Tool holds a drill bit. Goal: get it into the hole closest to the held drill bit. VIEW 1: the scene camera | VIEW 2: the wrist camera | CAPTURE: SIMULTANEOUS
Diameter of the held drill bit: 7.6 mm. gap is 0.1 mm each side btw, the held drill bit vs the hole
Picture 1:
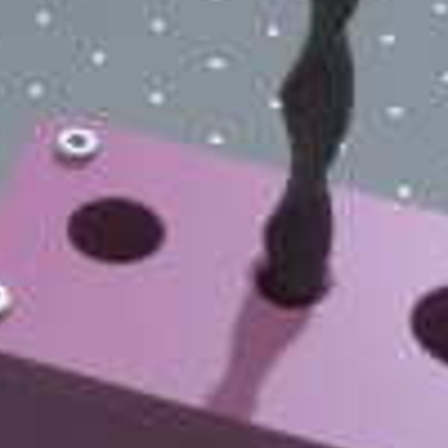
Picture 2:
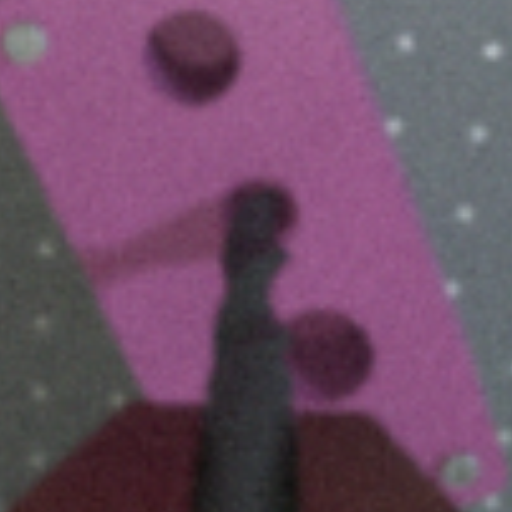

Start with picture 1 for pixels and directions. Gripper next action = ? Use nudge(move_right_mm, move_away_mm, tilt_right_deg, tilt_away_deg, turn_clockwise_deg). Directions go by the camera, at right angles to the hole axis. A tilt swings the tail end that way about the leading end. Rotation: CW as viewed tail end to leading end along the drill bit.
nudge(0.0, 0.0, 0, 0, 0)
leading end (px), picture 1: (291, 276)
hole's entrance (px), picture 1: (291, 277)
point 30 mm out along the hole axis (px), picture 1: (321, 58)
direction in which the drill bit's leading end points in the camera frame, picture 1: [-0.06, 0.74, 0.67]
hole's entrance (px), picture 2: (258, 215)
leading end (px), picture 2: (258, 216)
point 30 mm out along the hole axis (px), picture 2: (253, 334)
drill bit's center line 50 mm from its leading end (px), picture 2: (247, 452)
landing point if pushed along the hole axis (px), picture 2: (258, 215)
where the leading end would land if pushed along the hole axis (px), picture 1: (291, 277)
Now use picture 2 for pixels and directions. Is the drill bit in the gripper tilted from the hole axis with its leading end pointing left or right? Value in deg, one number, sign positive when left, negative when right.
0
